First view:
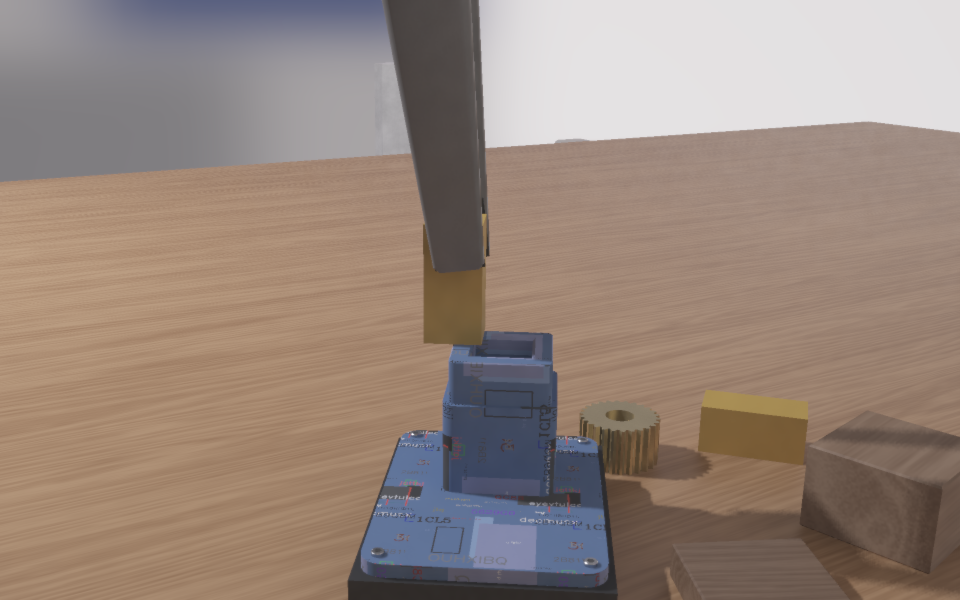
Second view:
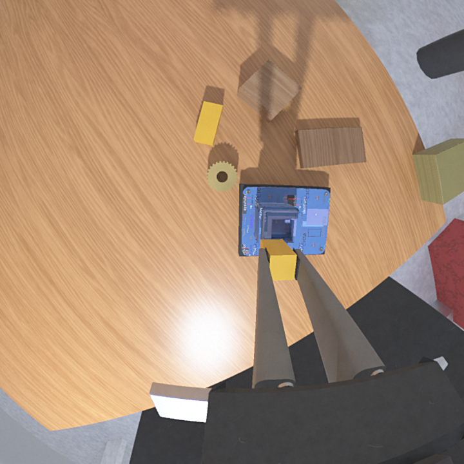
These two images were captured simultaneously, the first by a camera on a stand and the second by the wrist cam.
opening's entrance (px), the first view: x=502, y=346
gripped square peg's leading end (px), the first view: x=455, y=335
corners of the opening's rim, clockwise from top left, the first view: x=475, y=336, x=532, y=338, x=531, y=357, x=471, y=355
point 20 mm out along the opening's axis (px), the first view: x=503, y=291
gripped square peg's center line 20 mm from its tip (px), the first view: x=455, y=281
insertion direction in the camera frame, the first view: [-0.01, 0.96, 0.28]
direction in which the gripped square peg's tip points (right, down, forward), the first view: [-0.01, 0.96, 0.28]
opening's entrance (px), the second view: x=283, y=231
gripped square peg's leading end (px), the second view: x=270, y=250
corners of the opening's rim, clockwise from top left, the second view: x=272, y=219, x=294, y=219, x=293, y=241, x=271, y=242
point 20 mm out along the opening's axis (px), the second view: x=289, y=237
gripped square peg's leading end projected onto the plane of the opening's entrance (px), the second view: x=270, y=249
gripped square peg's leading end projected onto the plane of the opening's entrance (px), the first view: x=455, y=335
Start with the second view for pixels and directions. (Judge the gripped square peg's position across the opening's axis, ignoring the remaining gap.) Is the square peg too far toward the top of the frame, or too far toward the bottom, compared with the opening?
Too far toward the bottom
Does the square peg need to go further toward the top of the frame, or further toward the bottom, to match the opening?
Further toward the top
